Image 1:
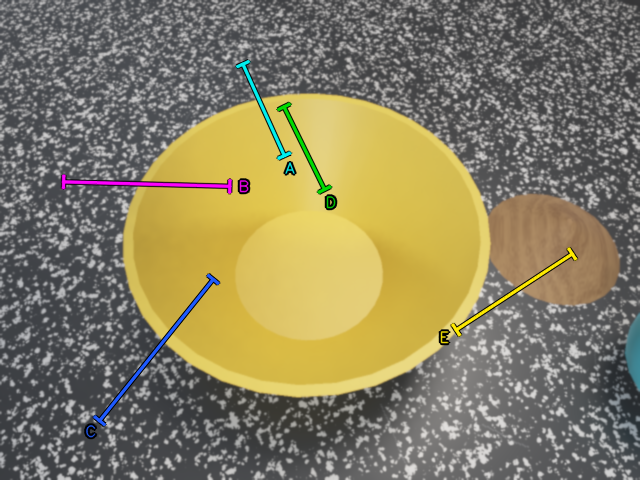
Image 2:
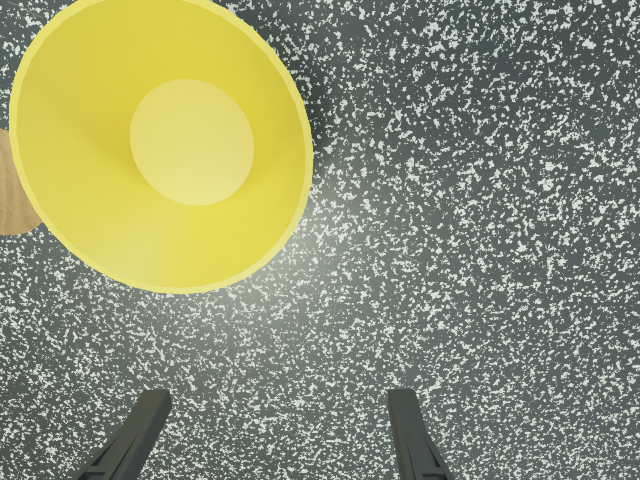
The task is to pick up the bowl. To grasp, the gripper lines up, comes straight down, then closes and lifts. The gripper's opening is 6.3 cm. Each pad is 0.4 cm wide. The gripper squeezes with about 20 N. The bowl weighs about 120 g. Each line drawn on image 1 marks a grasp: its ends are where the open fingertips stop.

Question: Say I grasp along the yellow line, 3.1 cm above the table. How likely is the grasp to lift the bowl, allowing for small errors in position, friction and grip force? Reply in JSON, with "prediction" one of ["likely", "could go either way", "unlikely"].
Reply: {"prediction": "unlikely"}

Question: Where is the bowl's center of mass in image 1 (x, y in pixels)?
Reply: (308, 250)
